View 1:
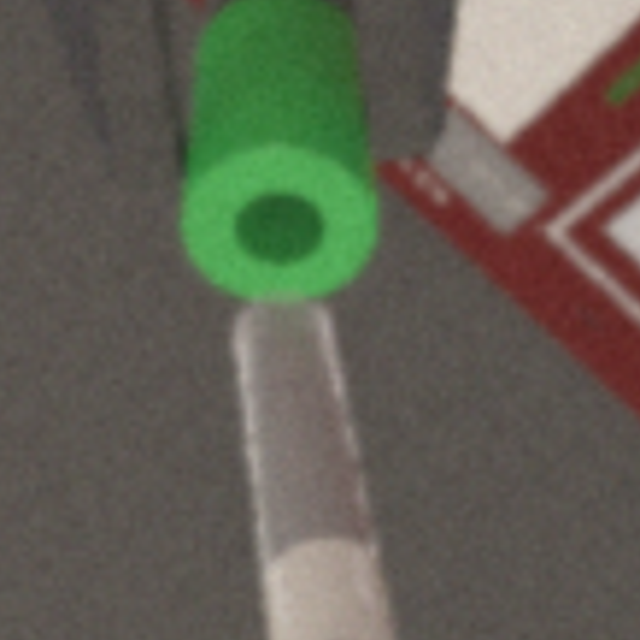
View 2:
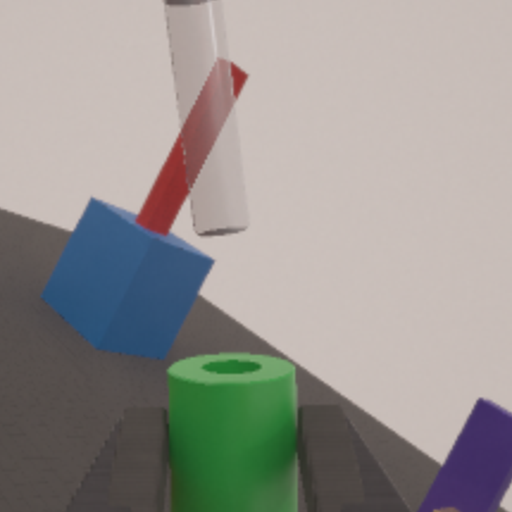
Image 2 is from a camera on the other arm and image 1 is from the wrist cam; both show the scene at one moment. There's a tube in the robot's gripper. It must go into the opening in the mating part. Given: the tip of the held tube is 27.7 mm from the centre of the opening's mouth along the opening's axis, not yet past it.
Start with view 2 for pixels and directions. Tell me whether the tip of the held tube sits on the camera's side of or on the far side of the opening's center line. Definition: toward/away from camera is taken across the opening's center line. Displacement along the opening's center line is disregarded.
Camera's side

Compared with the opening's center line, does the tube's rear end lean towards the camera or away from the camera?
Towards

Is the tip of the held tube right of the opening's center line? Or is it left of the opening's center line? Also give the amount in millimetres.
1.4 mm left

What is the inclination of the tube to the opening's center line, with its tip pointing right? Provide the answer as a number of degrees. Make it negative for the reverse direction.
6.3

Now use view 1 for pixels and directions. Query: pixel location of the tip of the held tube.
(282, 325)

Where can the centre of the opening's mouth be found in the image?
(279, 229)

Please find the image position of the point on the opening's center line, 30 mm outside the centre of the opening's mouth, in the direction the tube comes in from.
(277, 382)

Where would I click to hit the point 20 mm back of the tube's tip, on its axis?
(298, 428)

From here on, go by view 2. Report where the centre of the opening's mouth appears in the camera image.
(231, 366)

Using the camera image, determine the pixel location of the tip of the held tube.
(222, 231)

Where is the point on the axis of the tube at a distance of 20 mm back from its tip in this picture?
(209, 129)

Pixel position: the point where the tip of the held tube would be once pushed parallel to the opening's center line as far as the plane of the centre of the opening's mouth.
(224, 374)

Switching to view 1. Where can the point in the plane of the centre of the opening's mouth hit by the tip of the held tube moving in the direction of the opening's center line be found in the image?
(283, 187)
